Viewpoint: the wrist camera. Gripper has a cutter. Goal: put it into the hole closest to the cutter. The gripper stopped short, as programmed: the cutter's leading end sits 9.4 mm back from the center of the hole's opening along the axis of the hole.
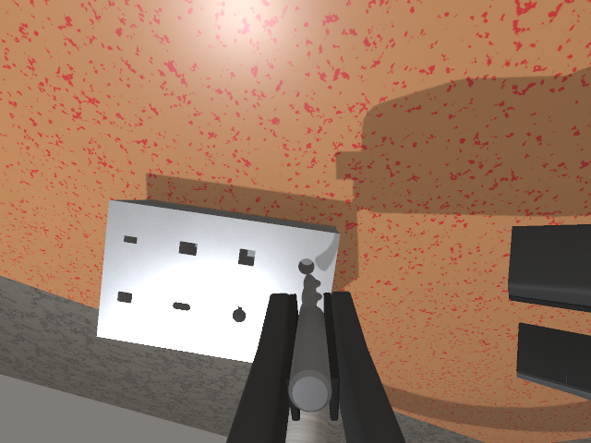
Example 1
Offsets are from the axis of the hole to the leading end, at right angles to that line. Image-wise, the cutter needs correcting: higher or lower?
Higher
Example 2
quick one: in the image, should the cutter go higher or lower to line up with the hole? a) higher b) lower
a
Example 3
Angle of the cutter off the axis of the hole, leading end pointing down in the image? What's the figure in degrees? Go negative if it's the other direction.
2
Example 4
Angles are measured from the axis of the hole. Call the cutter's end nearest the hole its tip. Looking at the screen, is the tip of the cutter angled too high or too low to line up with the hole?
Too low
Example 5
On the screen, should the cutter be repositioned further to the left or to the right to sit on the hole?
It should be repositioned further to the left.
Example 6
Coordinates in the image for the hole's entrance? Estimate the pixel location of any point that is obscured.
(306,266)
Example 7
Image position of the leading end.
(312,280)
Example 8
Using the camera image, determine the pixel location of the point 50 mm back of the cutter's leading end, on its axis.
(311,315)
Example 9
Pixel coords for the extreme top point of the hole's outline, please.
(306,258)
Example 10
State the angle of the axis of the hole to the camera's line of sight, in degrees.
13°
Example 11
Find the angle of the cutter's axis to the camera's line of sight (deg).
14°
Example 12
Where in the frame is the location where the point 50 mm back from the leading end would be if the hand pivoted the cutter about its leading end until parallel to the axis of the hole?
(312,320)
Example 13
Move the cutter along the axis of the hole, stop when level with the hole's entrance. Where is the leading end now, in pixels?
(312,275)
